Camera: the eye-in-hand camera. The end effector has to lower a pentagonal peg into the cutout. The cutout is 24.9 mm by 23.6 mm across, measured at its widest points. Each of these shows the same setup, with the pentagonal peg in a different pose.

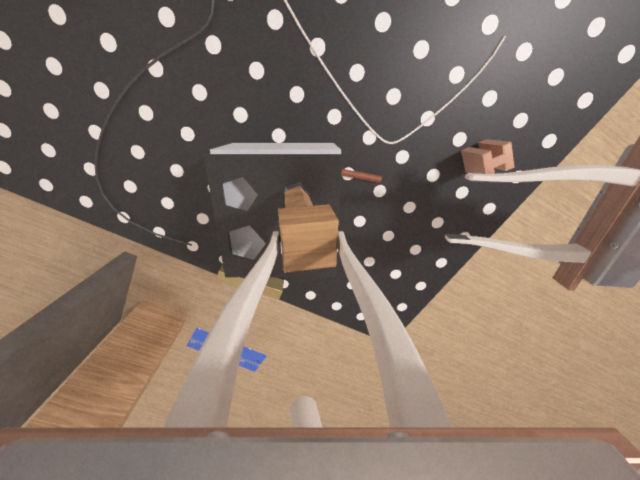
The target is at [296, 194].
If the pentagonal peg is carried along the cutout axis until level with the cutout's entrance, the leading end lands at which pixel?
[296, 194]
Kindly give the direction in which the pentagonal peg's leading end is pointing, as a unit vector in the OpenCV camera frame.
[-0.15, -0.50, 0.85]

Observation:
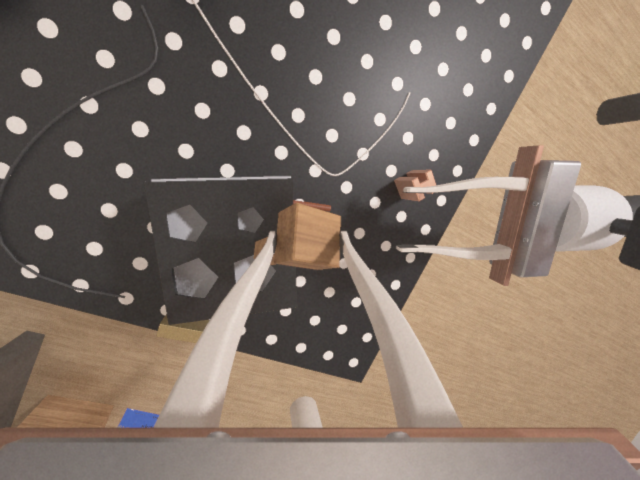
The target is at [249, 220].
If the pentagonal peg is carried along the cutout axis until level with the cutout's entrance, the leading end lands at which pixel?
[264, 247]
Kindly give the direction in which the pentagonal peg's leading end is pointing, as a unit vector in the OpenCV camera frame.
[-0.56, 0.20, 0.81]

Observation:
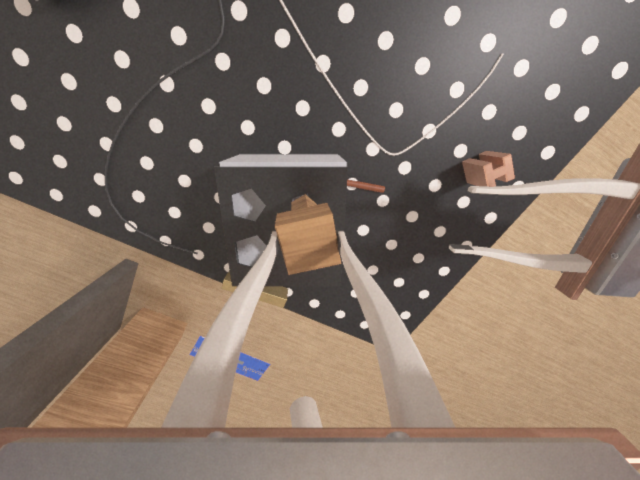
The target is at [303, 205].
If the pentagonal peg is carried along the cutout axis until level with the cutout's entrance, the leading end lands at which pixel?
[303, 203]
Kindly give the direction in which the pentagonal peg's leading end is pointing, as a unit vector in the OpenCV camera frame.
[-0.06, -0.39, 0.92]

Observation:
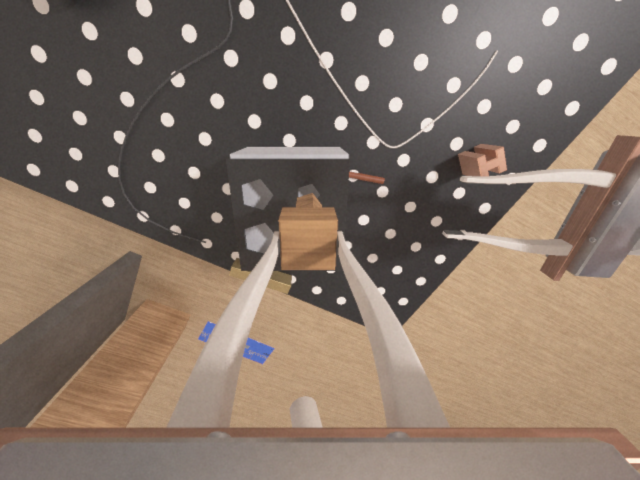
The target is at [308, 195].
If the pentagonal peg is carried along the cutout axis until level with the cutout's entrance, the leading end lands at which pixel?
[308, 195]
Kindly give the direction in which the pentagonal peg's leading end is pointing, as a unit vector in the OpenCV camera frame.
[0.00, -0.41, 0.91]

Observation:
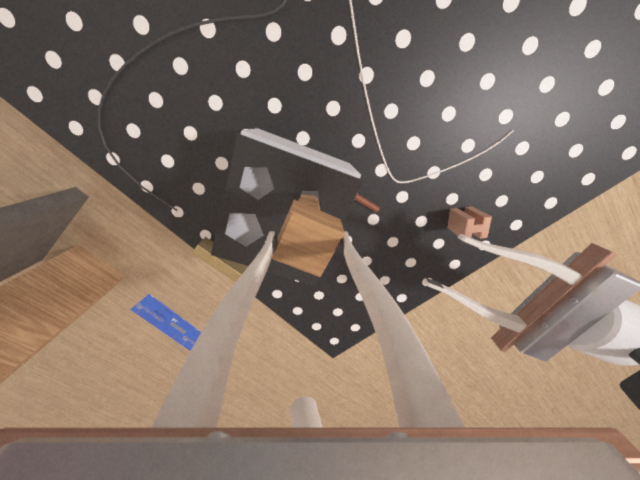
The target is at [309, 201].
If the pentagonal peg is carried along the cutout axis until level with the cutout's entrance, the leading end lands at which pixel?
[308, 199]
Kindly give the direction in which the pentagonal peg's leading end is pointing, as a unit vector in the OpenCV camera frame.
[0.01, -0.41, 0.91]

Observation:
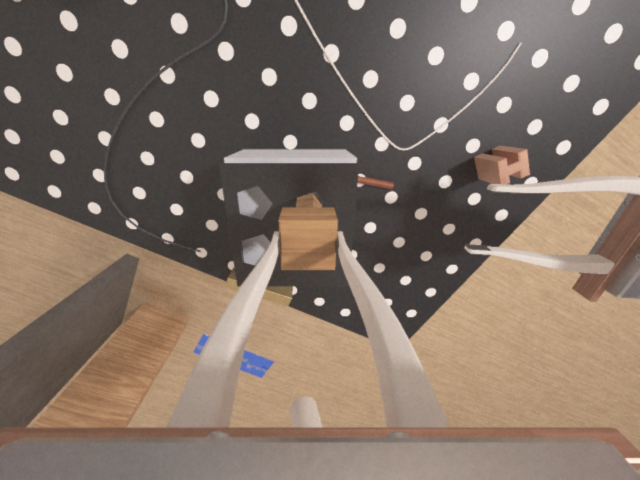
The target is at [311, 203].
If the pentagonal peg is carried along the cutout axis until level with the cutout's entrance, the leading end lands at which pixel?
[308, 204]
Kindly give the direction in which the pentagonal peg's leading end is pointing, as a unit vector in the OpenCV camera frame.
[0.00, -0.41, 0.91]
